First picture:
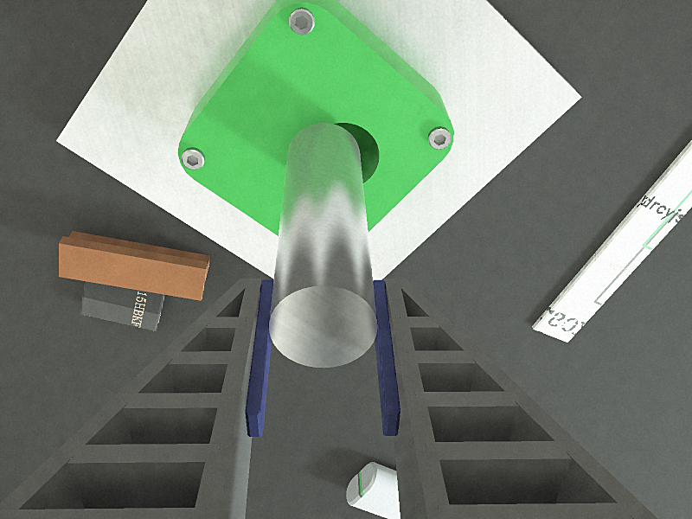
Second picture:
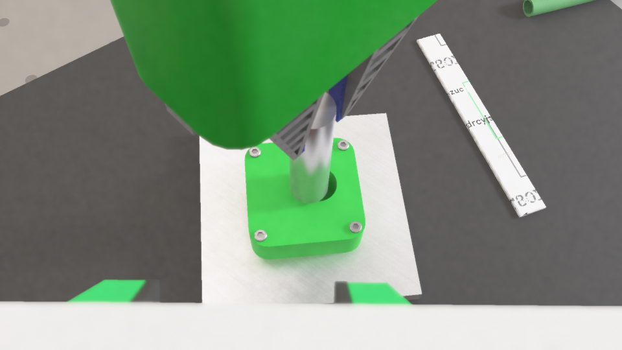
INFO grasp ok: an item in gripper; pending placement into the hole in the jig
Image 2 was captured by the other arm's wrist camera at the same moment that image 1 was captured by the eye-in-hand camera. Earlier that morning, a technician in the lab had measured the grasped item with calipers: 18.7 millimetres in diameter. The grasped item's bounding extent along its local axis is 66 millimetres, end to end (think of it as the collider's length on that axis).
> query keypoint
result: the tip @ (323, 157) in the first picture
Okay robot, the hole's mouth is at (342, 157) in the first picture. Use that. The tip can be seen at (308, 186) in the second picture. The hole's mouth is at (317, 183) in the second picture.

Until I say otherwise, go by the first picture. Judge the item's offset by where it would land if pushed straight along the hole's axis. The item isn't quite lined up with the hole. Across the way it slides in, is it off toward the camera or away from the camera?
toward
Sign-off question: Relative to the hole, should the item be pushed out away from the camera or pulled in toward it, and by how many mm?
Out away from the camera, 1.4 mm
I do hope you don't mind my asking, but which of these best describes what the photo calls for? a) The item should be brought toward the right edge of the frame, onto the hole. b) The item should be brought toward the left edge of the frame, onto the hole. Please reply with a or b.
a
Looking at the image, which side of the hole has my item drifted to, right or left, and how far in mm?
Left, 4.9 mm
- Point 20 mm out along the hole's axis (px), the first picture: (344, 194)
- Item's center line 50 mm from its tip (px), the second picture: (311, 131)
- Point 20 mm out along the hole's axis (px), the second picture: (319, 164)
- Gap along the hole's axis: 2.6 mm
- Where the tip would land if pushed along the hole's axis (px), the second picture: (308, 188)
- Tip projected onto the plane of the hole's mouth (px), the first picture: (323, 152)
